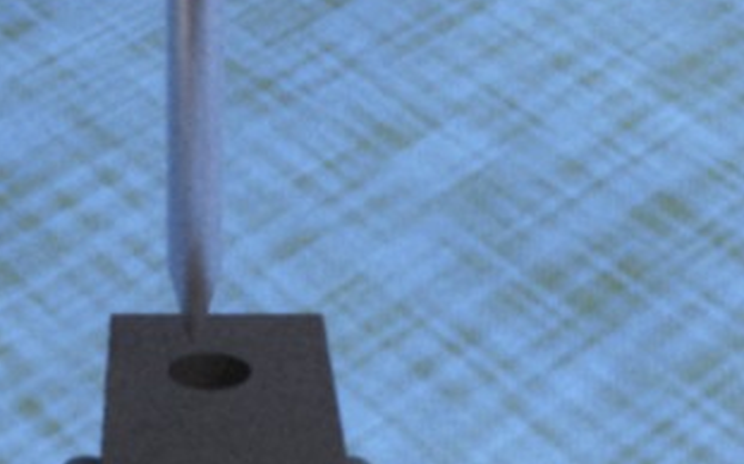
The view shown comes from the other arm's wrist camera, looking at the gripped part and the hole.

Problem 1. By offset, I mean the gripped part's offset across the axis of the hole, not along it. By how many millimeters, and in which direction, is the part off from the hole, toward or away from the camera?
1.0 mm away from the camera

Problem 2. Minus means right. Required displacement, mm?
-1.3 mm

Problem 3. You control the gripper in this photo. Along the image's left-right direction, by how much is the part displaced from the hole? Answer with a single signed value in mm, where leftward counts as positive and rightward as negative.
+1.3 mm

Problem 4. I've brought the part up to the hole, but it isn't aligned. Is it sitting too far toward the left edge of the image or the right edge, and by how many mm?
The left edge, 1.3 mm
